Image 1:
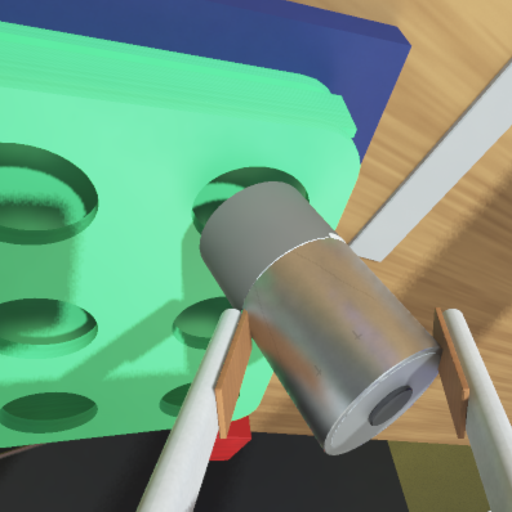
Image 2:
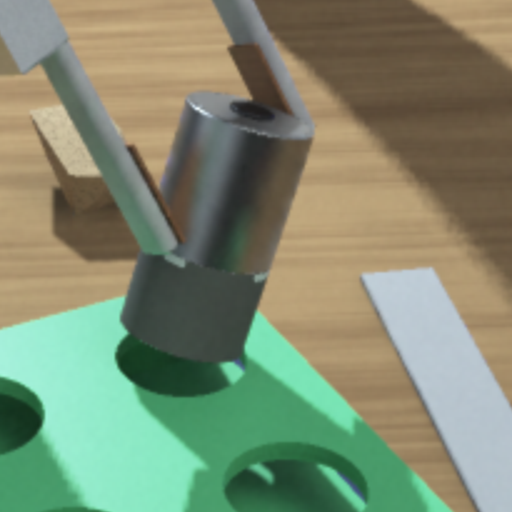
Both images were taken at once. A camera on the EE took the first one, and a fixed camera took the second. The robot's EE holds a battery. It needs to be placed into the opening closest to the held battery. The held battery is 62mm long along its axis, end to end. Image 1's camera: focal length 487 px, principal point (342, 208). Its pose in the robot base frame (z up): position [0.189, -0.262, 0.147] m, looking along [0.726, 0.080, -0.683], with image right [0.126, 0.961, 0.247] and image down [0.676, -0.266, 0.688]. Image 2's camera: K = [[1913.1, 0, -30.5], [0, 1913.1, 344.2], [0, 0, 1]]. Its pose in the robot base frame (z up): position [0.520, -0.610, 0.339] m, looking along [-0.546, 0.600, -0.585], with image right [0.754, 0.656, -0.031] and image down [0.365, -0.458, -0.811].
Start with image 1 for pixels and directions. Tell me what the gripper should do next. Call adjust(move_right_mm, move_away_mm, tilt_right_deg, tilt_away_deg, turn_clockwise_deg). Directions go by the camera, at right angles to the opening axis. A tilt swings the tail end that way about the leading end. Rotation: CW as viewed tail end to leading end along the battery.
adjust(0.3, 0.1, -21, -1, 0)
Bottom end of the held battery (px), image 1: (254, 228)
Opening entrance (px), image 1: (252, 211)
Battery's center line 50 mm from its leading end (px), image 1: (358, 363)
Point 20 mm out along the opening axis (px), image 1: (261, 263)
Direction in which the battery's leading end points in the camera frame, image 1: [-0.57, -0.59, 0.57]
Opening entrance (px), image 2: (180, 357)
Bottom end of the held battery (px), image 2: (180, 335)
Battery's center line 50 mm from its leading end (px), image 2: (237, 155)
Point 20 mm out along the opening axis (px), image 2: (183, 293)
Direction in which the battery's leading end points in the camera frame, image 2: [-0.24, 0.90, 0.37]
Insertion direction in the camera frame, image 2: [0.03, 0.81, 0.58]
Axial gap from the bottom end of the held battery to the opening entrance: 7.0 mm
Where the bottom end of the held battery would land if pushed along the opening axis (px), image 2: (179, 357)
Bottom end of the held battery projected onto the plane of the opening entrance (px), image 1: (251, 211)
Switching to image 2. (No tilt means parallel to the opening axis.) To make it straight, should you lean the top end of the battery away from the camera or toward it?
toward
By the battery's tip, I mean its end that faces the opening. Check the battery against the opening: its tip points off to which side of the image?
Left
